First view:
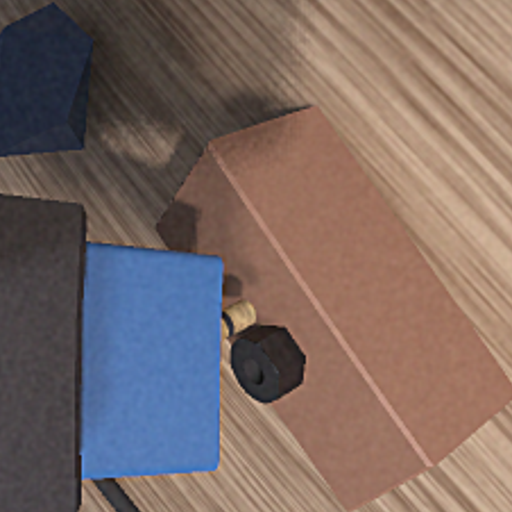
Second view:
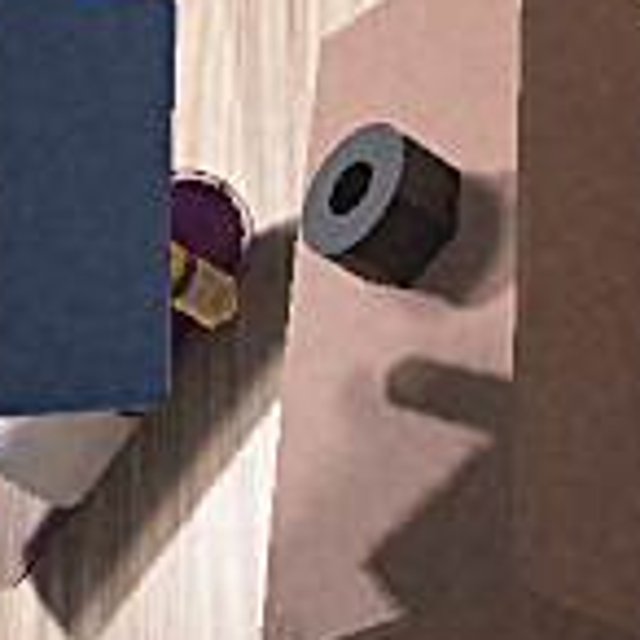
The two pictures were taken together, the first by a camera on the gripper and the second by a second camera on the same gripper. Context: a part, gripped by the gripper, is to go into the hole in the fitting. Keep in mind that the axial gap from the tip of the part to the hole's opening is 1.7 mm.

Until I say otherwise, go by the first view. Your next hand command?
Tilt the part's rear end 3 degrees to the near side, pivoting on its tip. Shift the part 7 mm toward the bottom of the picture and 9 mm to the far side. Then slide it straight in.
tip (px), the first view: [250, 309]
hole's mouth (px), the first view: [253, 371]
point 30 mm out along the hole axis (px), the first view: [80, 478]
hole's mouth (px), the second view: [351, 188]
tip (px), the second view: [225, 305]
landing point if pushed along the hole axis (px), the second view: [244, 316]
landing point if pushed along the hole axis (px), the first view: [259, 304]
